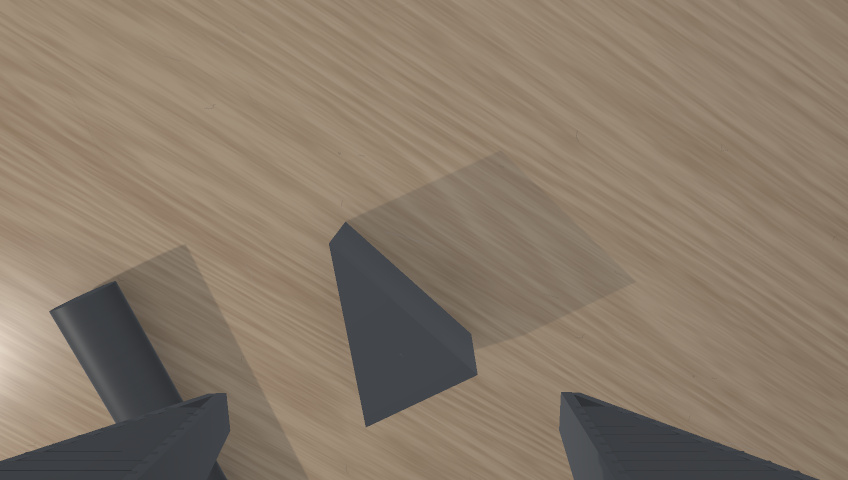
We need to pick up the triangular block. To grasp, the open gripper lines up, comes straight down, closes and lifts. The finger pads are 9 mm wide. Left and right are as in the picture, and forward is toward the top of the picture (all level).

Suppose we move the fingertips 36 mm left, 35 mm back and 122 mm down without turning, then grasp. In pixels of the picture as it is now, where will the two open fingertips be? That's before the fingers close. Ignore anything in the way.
(252, 337) and (417, 336)

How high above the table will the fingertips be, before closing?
26 mm

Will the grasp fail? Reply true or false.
true

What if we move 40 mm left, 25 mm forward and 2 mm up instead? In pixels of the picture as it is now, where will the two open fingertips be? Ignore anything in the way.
(31, 312) and (380, 310)

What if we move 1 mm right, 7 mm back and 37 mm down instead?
(278, 367) and (533, 366)

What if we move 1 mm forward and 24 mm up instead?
(182, 475) and (588, 475)

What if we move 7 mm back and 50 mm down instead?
(286, 349) and (524, 348)

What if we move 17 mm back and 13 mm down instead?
(252, 443) and (544, 443)

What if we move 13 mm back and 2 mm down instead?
(235, 456) and (555, 456)

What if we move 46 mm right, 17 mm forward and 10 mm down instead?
(432, 328) and (754, 326)
